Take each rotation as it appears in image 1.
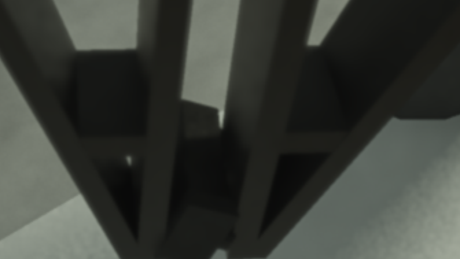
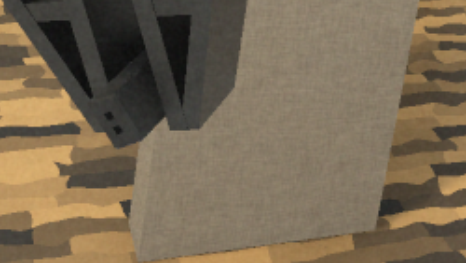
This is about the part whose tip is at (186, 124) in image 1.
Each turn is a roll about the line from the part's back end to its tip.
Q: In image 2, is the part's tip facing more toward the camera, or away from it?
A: toward
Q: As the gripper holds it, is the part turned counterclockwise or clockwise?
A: clockwise
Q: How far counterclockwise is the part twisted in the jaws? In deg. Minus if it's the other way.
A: -18
